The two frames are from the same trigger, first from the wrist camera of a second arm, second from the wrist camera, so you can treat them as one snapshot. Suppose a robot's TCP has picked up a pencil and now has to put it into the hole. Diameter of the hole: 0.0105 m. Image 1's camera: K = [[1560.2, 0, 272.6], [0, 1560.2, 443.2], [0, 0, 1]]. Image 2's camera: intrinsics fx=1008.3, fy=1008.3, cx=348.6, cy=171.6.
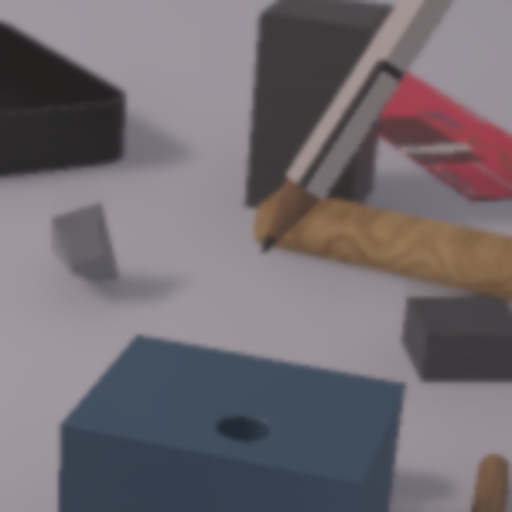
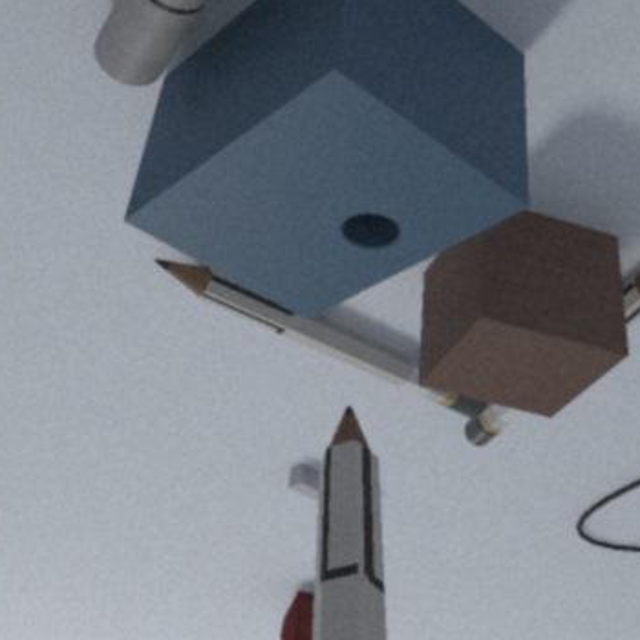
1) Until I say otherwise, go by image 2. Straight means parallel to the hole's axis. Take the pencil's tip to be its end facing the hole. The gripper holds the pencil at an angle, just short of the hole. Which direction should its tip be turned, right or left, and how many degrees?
Right, 3 degrees
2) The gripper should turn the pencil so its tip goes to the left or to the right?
So the tip goes to the right.
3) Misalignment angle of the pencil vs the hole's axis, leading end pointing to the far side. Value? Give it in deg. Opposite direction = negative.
30
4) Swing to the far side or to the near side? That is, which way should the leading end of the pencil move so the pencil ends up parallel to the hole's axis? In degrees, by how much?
Near side, 30 degrees
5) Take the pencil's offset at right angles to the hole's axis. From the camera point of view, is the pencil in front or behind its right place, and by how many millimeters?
In front, 1.4 mm
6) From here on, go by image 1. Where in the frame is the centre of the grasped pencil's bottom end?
(262, 252)
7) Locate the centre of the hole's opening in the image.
(243, 427)
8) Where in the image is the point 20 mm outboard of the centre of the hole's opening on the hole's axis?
(251, 333)
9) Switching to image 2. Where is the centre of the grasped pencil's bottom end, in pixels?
(349, 408)
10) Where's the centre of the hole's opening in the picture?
(370, 231)
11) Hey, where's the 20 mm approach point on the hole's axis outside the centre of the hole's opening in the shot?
(362, 327)
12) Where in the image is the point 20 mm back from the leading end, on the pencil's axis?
(349, 489)
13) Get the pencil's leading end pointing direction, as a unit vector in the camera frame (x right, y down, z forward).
[0.00, -0.36, 0.93]
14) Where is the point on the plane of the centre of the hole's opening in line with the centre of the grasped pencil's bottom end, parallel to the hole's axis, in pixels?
(366, 226)
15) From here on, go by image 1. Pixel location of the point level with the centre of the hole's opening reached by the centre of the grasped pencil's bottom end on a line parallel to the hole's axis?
(248, 424)
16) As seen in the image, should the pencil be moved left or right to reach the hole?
Left
